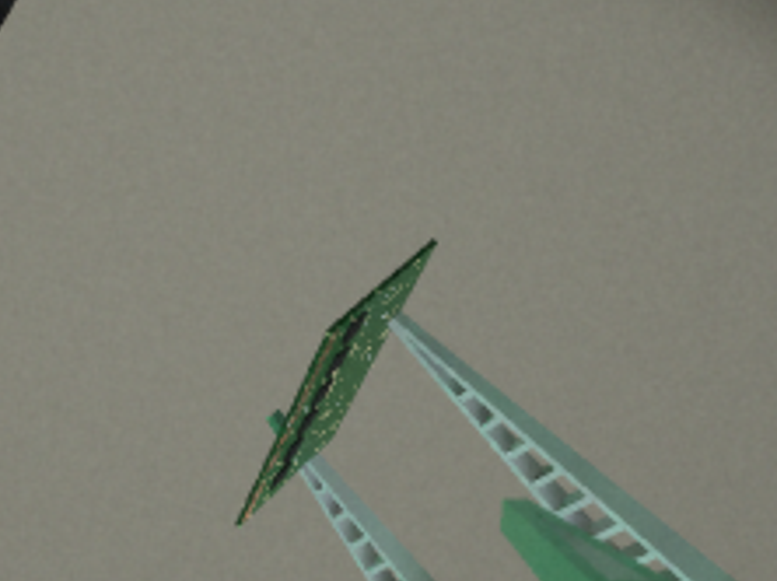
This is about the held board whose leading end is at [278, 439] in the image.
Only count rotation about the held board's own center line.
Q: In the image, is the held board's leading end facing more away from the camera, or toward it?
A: toward
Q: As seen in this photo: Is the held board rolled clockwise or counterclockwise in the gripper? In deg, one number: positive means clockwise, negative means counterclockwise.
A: -16
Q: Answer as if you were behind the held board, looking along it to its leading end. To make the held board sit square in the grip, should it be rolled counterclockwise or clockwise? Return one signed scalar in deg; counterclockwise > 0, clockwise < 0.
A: +16
